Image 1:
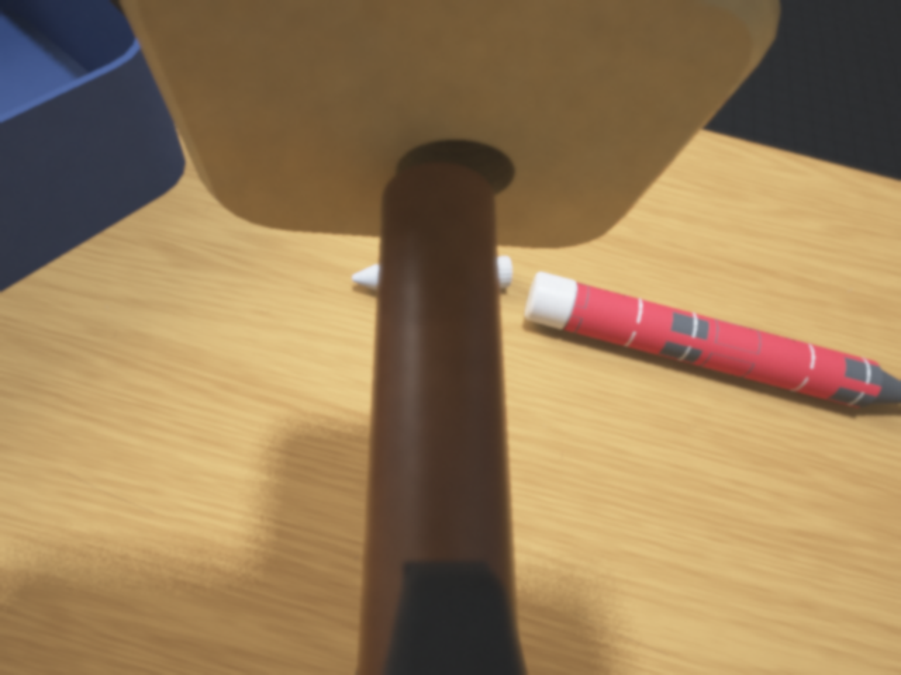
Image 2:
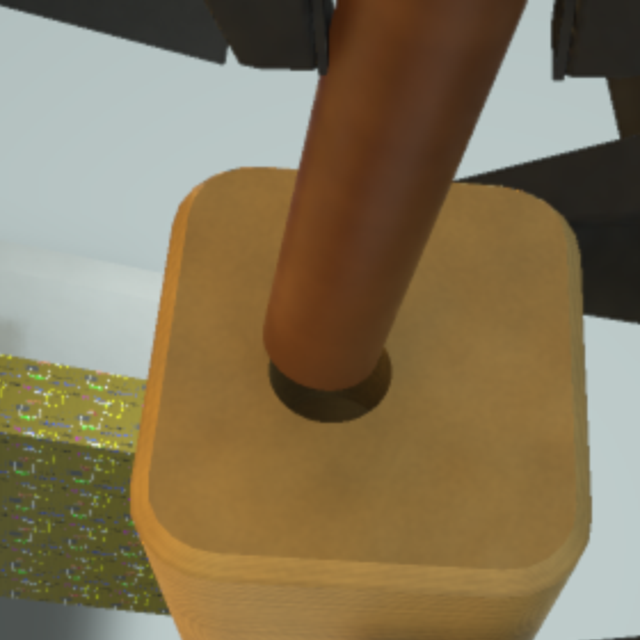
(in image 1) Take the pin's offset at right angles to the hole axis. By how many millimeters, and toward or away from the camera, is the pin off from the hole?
0.9 mm away from the camera.

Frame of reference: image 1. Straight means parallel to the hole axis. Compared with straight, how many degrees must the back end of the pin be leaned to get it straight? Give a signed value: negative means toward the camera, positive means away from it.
+11°

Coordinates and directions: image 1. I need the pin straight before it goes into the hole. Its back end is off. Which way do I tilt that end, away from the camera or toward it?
Away from the camera.

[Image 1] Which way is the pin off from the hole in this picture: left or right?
left

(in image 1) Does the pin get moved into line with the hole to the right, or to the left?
right
